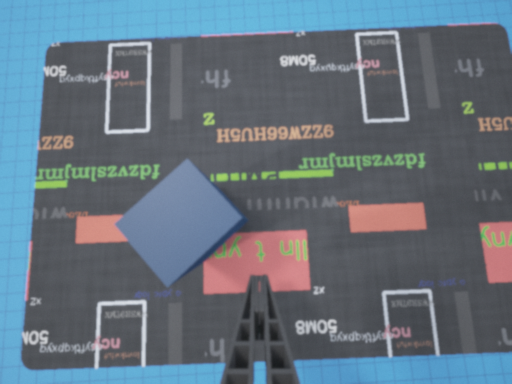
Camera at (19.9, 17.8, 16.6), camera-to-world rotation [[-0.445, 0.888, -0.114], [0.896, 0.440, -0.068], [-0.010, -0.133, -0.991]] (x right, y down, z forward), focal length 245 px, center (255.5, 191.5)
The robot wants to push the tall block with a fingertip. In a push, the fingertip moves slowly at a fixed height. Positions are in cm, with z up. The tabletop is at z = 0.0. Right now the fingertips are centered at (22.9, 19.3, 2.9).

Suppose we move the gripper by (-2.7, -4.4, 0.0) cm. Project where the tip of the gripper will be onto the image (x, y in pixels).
(211, 206)

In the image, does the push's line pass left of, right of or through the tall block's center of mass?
Right of it

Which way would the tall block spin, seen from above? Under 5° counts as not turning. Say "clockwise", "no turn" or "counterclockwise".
counterclockwise
